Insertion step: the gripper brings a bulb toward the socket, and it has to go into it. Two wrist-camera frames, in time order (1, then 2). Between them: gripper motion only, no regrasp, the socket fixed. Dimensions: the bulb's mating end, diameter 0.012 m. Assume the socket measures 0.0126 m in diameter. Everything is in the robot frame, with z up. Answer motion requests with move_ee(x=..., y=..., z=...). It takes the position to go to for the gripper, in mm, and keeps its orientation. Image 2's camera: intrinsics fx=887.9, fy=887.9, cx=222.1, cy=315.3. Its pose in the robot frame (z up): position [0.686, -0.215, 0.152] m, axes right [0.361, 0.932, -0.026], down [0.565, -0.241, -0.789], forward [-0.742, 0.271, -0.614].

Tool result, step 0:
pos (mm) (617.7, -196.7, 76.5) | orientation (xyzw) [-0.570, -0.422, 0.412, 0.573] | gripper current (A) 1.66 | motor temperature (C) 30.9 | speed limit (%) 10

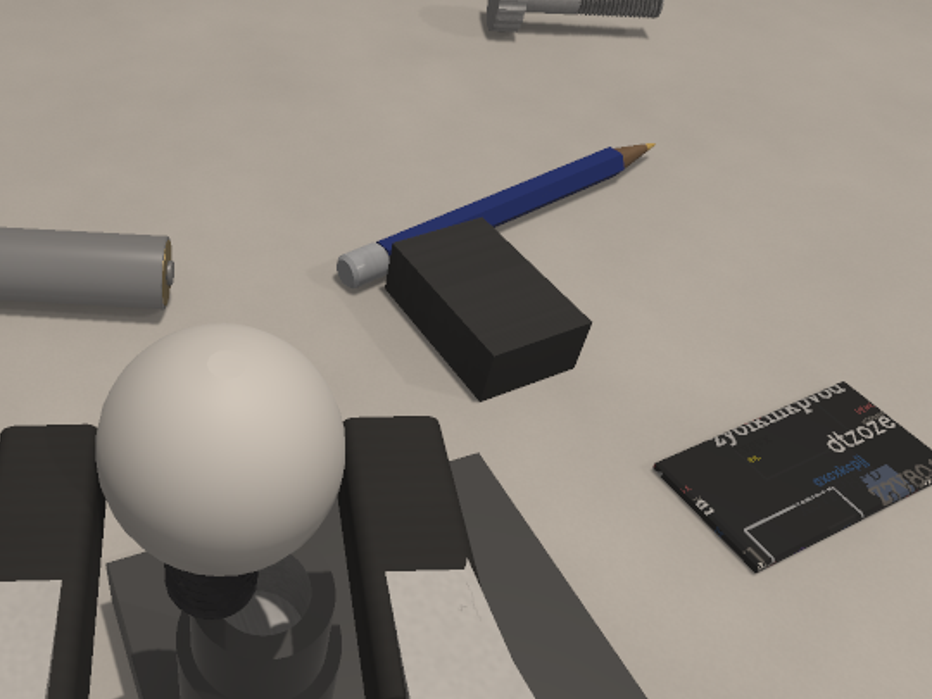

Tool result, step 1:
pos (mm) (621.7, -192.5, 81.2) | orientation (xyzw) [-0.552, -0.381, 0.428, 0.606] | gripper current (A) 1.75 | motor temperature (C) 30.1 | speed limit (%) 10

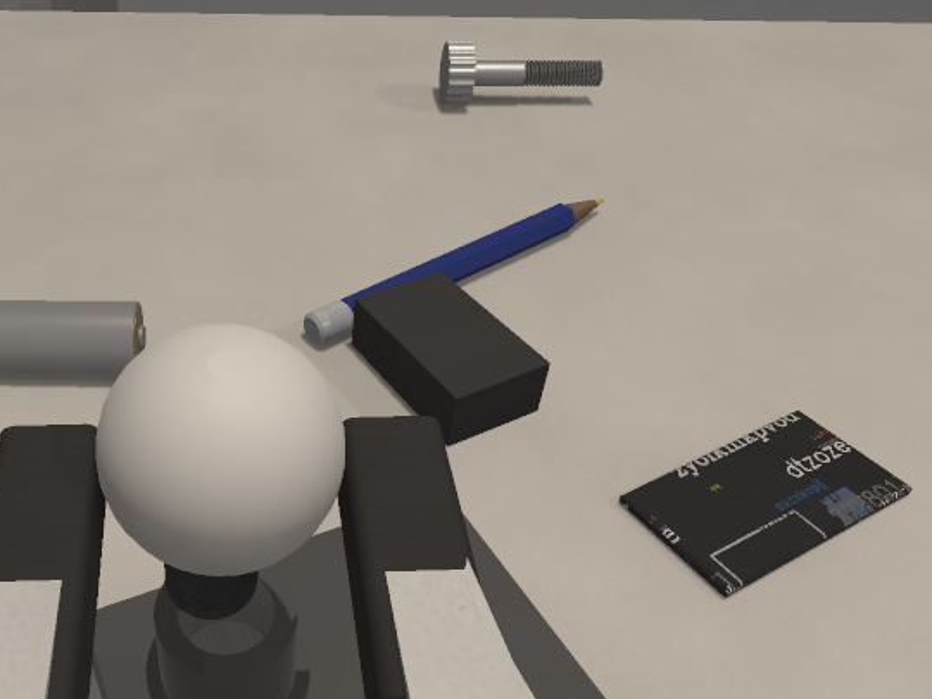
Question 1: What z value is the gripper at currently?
81.2 mm
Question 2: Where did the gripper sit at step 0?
(617.7, -196.7, 76.5)
